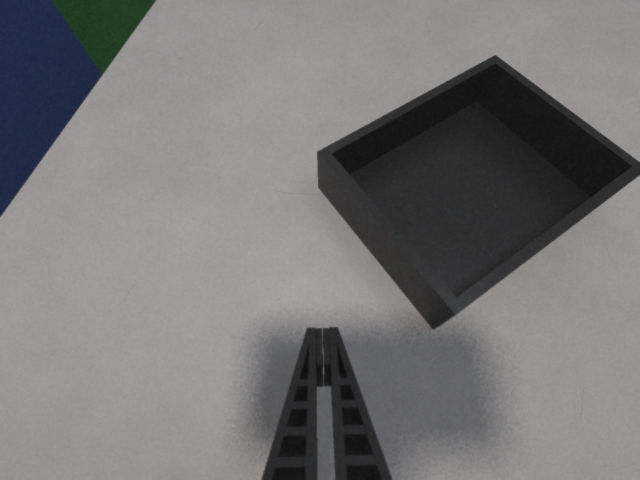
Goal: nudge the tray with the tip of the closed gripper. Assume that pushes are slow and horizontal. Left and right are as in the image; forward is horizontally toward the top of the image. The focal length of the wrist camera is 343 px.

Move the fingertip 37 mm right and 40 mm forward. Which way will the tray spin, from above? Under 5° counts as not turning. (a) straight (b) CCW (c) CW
a
